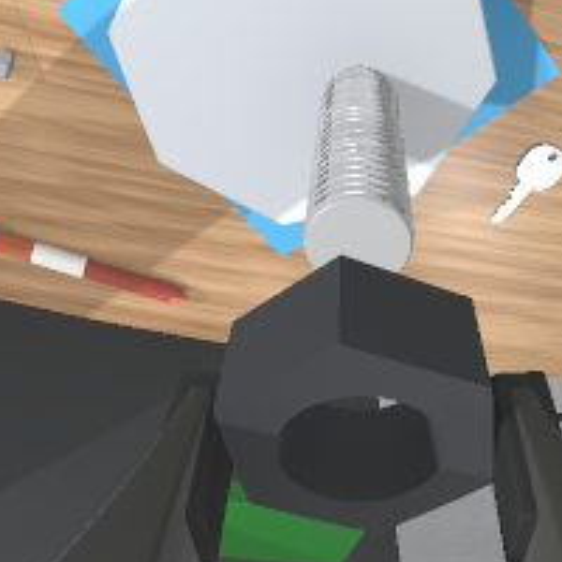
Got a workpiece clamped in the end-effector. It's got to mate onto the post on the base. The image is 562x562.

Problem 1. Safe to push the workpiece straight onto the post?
Yes. It's lined up and straight, so slide it straight on.
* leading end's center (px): (359, 360)
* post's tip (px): (358, 245)
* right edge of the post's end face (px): (410, 245)
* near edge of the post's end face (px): (358, 200)
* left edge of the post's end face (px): (306, 245)
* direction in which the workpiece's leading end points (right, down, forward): [-0.01, -0.42, 0.91]
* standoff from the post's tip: 35.1 mm
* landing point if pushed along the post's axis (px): (359, 245)
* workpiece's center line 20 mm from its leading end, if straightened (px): (359, 452)
